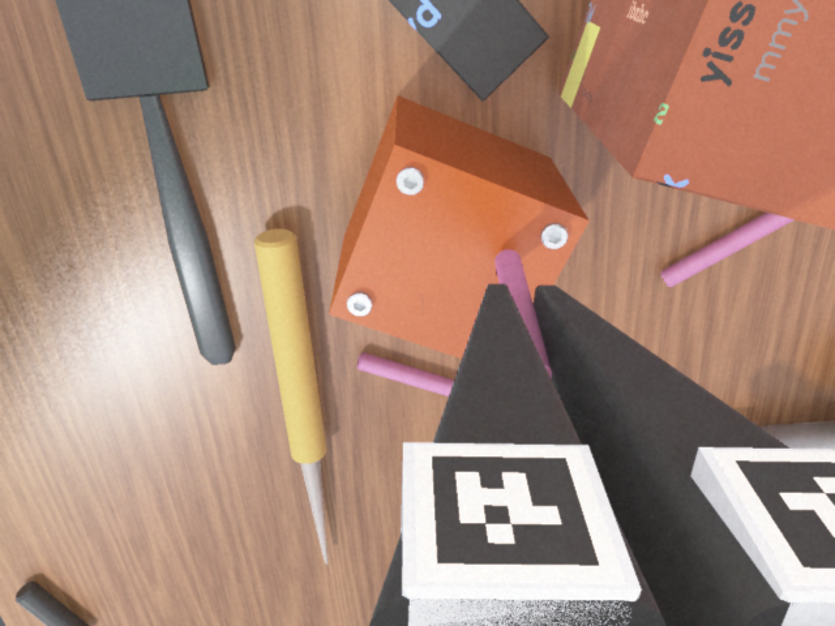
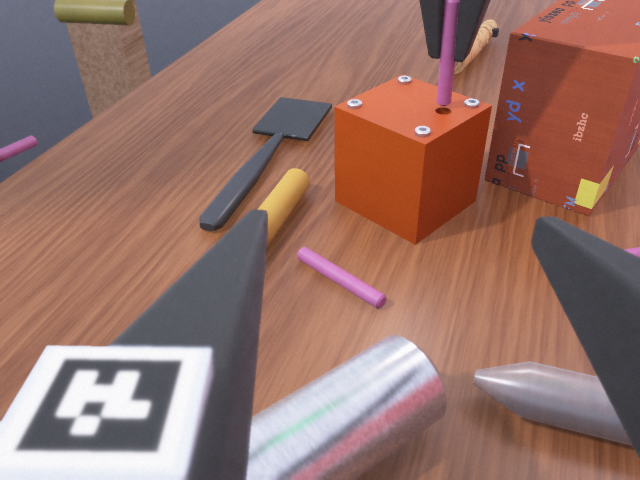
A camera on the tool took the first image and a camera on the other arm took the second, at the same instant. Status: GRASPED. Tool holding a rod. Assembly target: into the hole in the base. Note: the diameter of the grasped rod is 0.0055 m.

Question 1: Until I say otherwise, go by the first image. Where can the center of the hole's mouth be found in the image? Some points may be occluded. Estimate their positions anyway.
(509, 269)
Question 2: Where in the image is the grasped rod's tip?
(507, 259)
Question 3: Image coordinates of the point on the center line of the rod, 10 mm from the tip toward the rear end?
(513, 284)
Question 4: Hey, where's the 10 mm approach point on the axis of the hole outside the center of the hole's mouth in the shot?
(515, 291)
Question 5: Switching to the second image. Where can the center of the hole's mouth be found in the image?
(443, 110)
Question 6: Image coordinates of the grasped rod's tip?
(443, 103)
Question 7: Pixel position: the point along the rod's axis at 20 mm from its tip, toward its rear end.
(448, 52)
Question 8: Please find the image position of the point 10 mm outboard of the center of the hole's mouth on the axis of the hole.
(446, 85)
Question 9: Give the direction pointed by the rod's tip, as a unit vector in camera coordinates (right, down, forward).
[0.06, 0.75, 0.66]
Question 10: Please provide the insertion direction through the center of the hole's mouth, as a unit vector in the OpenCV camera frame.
[0.03, 0.79, 0.61]
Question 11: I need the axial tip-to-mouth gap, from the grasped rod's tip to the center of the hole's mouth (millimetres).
1.6 mm
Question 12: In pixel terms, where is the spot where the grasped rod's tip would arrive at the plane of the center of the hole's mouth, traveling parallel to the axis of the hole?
(443, 107)
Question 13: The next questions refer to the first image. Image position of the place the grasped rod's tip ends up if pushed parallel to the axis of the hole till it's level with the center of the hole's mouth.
(506, 256)
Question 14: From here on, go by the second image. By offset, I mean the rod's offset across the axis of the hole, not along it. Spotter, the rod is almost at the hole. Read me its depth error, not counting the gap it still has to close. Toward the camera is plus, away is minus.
-3.3 mm
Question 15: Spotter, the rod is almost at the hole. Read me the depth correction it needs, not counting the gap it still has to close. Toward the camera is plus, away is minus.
+3.3 mm
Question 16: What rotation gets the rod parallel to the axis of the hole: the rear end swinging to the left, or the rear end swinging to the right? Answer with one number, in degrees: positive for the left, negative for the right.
-1
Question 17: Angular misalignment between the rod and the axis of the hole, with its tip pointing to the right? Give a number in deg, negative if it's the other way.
1
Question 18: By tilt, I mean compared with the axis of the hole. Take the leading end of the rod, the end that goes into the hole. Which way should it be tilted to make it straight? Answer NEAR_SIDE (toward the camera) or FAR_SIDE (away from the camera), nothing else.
NEAR_SIDE
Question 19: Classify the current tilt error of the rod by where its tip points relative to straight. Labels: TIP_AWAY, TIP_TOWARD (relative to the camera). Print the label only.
TIP_AWAY
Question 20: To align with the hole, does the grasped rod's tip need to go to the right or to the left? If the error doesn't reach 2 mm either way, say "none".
none
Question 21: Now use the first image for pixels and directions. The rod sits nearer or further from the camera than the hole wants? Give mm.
Nearer, 3.3 mm.
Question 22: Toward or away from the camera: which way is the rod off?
Toward the camera
